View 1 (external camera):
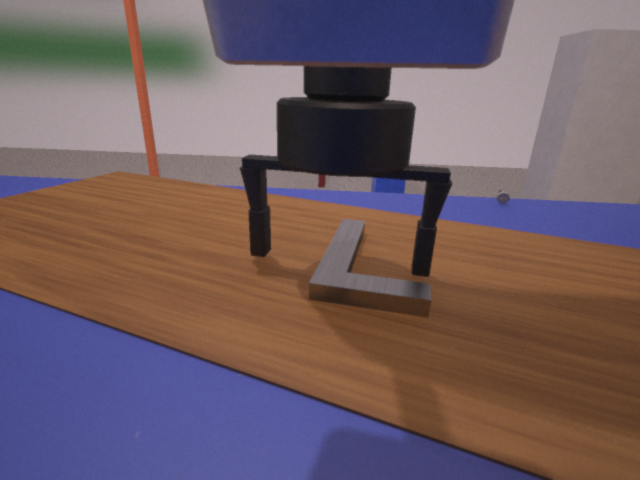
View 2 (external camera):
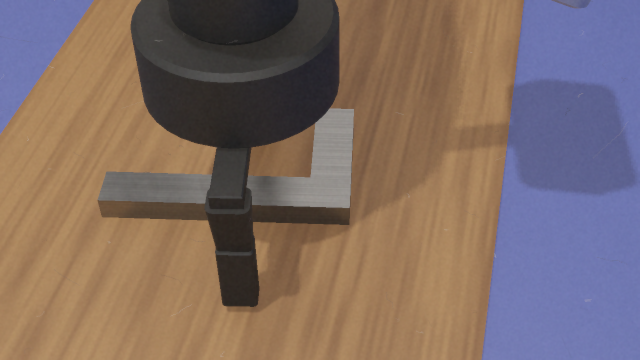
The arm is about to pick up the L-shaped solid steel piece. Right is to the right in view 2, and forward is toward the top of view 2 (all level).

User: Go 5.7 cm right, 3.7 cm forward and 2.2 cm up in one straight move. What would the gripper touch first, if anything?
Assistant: Nothing
